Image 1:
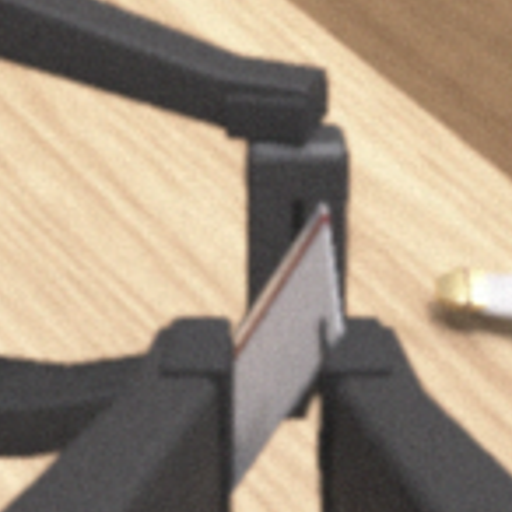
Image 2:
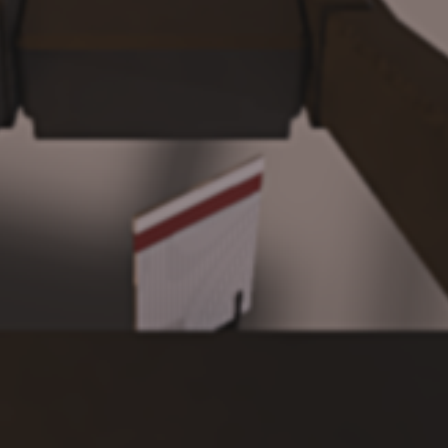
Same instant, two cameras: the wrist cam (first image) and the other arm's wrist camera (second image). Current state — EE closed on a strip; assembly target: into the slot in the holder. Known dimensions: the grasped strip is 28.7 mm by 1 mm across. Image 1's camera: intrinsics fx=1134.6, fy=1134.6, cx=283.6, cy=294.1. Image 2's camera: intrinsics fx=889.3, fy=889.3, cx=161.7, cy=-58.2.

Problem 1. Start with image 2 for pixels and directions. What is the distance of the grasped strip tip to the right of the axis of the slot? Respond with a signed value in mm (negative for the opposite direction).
7

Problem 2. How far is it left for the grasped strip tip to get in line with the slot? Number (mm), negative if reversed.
7

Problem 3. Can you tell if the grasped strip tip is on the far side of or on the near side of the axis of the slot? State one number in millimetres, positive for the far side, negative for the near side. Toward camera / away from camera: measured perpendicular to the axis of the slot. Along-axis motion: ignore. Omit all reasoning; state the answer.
-3

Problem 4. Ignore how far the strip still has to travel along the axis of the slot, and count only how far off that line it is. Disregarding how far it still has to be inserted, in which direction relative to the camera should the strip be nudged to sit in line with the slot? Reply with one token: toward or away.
away

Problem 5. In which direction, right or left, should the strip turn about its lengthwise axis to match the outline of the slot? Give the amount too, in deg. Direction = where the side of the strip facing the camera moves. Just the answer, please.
31° left

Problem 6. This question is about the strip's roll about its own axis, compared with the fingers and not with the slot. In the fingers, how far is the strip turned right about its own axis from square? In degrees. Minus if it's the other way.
31

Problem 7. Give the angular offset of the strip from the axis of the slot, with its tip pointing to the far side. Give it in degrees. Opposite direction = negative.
0

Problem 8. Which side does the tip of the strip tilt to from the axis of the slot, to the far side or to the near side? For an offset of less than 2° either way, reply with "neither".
neither
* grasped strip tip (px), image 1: (279, 275)
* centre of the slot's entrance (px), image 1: (297, 277)
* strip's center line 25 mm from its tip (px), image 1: (279, 336)
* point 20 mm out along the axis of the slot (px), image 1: (299, 320)
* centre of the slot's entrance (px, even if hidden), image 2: (162, 105)
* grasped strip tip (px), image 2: (200, 185)
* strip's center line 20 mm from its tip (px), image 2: (198, 251)
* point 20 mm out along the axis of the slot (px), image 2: (162, 179)
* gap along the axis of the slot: 17 mm
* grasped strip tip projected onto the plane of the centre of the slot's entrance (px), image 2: (203, 119)
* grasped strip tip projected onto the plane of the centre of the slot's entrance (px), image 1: (278, 240)

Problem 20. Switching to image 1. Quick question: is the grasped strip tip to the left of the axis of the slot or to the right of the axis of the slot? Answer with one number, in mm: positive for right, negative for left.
-3
